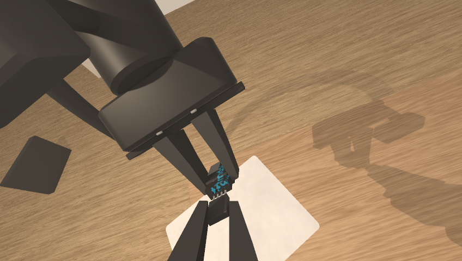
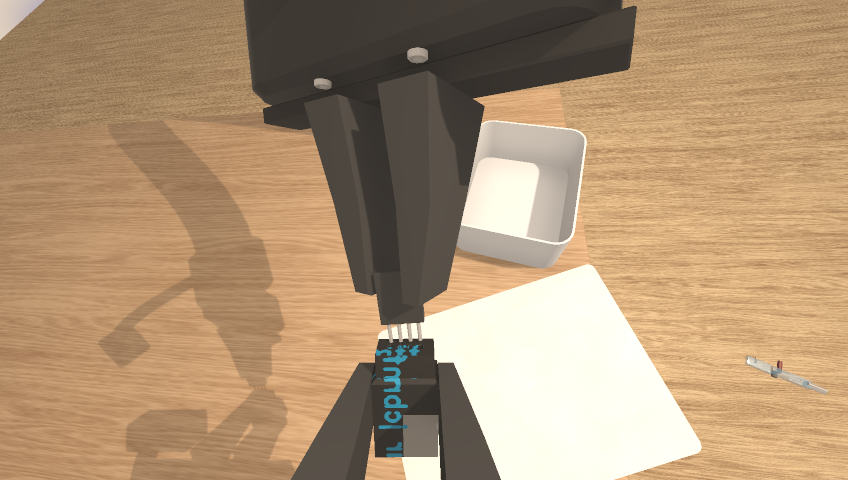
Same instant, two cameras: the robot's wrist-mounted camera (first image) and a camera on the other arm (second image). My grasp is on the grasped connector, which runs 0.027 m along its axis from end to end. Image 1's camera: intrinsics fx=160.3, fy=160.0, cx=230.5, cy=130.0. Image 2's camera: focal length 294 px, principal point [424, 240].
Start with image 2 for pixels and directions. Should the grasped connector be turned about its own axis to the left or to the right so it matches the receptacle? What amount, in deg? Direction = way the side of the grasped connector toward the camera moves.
3 deg right
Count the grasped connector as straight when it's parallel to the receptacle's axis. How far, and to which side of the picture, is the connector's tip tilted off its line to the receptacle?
5° to the right
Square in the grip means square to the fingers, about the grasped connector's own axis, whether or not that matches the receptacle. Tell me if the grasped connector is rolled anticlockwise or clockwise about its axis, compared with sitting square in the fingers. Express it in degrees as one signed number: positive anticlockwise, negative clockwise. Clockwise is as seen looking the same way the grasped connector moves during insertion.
30
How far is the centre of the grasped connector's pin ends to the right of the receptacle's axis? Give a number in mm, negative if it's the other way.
0.1
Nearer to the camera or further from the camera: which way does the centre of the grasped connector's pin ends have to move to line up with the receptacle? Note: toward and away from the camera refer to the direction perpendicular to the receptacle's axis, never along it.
nearer
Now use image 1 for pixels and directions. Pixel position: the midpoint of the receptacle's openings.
[218, 190]
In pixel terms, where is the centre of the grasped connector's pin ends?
[219, 193]
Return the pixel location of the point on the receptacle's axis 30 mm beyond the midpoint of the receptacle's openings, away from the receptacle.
[212, 220]
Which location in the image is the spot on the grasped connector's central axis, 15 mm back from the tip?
[219, 205]
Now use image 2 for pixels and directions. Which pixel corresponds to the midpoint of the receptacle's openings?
[405, 346]
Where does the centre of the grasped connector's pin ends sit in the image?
[405, 340]
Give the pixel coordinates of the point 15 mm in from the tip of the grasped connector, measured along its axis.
[400, 303]
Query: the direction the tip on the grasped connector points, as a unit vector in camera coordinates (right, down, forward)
[0.10, 0.96, 0.26]
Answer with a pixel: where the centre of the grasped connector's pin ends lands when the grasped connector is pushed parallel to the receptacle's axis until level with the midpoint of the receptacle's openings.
[405, 342]
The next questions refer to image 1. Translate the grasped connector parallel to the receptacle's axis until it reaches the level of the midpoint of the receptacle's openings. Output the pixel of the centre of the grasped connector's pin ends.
[219, 192]
